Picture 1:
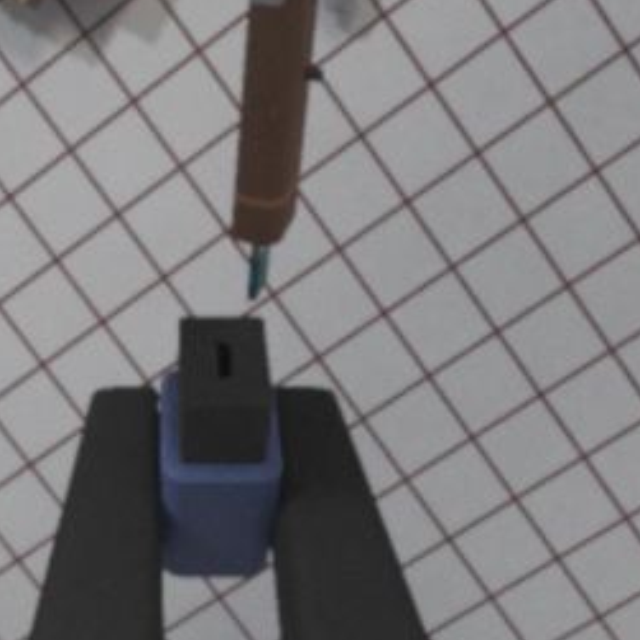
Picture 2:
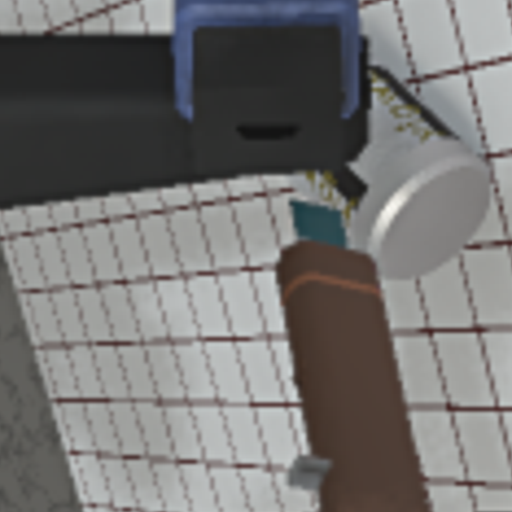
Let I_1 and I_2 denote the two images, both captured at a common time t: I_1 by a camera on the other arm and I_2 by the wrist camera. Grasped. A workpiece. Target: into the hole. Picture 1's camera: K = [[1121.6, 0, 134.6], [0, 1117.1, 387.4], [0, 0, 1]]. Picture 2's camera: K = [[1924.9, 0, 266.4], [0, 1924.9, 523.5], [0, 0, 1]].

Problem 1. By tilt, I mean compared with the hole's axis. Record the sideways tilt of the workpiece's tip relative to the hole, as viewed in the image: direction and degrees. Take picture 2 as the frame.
Left, 5.8°
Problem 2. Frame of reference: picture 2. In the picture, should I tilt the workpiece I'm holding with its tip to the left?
No
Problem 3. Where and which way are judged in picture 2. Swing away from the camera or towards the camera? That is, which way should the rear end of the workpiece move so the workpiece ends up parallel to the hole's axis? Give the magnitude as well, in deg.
towards, 0.3°
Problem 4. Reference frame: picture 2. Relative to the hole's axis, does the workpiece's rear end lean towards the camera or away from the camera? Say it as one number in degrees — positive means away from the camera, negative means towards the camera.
0.3
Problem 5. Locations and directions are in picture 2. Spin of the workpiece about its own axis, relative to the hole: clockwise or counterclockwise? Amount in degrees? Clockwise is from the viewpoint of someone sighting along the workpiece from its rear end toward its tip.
clockwise, 21.6°
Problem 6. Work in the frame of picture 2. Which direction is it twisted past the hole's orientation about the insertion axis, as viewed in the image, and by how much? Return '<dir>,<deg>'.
clockwise,21.6
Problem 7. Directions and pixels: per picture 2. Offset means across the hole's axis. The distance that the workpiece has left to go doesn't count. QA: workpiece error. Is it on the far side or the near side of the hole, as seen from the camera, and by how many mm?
Far side, 3 mm
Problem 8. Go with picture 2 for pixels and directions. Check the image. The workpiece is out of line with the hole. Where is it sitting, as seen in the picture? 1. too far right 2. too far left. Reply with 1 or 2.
1
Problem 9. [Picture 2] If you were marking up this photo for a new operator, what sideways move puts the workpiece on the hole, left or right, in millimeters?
Left, 3 mm
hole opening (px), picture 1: x=224, y=359
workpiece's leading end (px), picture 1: x=257, y=289
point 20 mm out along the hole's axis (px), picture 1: x=240, y=170
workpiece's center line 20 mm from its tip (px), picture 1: x=277, y=69
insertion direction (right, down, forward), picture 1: [0.00, 0.68, 0.73]
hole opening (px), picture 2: x=268, y=131
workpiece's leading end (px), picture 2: x=313, y=207
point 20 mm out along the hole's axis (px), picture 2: x=272, y=316
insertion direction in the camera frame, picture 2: [-0.01, -0.74, 0.67]
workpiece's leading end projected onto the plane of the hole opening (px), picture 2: x=311, y=160
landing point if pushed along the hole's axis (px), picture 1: x=252, y=334
